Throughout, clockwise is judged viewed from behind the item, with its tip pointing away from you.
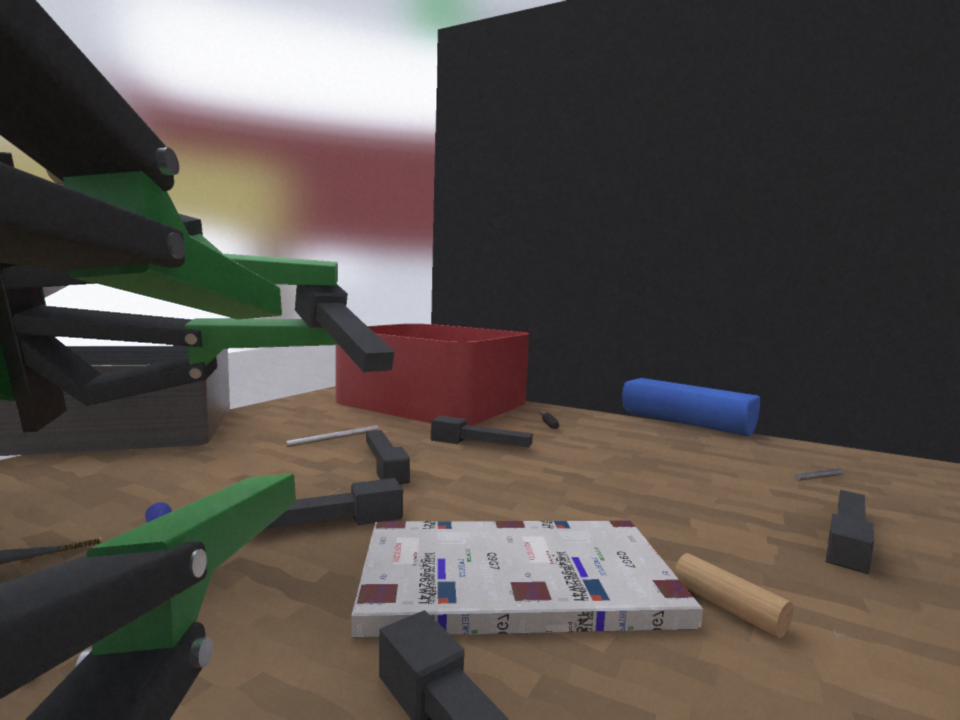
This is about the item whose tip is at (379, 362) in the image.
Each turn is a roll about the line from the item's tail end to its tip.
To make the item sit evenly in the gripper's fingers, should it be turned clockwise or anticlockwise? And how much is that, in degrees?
clockwise, 5.0°
